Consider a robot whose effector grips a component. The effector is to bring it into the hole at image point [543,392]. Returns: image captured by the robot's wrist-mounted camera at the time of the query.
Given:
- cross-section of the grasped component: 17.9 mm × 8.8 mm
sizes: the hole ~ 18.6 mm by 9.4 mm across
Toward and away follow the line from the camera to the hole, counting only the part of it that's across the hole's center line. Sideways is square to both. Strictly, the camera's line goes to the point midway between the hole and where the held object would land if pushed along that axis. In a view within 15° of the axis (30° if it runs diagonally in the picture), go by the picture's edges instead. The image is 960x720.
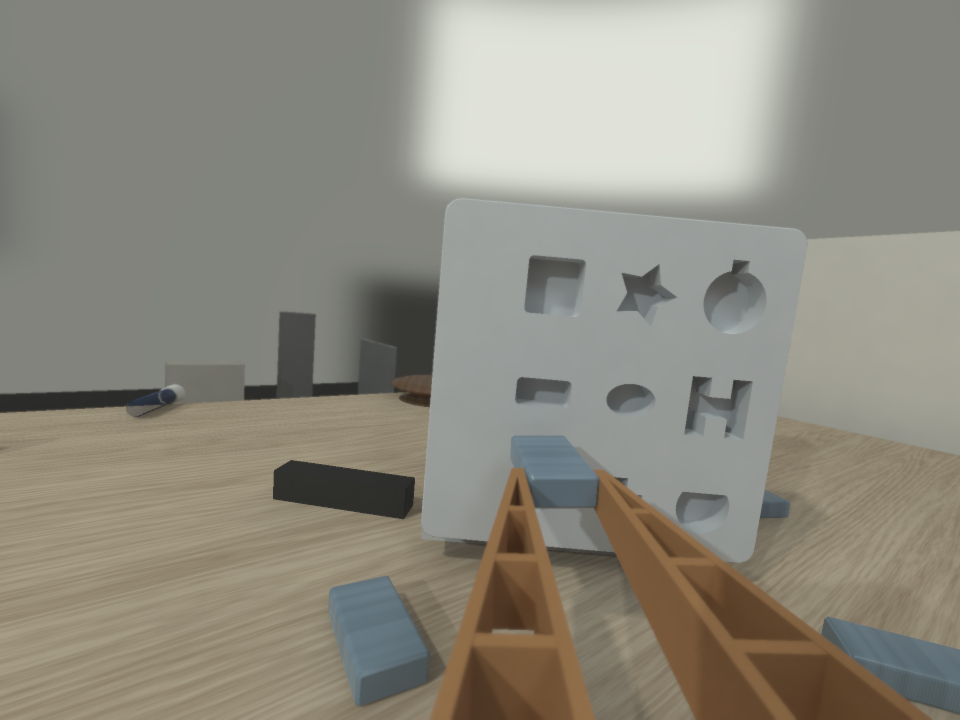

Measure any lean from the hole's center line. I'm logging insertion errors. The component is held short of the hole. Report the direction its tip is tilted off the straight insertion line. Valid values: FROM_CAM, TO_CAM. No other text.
TO_CAM

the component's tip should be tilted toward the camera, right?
no

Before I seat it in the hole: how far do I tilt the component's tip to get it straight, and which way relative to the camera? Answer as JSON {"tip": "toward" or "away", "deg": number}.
{"tip": "away", "deg": 2}

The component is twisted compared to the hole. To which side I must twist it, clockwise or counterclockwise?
Clockwise

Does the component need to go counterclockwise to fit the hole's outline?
No

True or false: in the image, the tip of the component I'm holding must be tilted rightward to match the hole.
True

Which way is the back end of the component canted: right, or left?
It's canted right.

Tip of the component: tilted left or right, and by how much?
Left by 3°

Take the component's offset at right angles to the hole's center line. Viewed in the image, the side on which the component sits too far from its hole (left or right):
Left

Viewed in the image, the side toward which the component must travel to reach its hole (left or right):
Right

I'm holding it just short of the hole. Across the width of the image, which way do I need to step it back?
To the right.

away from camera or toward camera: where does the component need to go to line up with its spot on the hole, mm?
toward camera, 12.9 mm

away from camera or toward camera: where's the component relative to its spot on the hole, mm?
away from camera, 12.9 mm
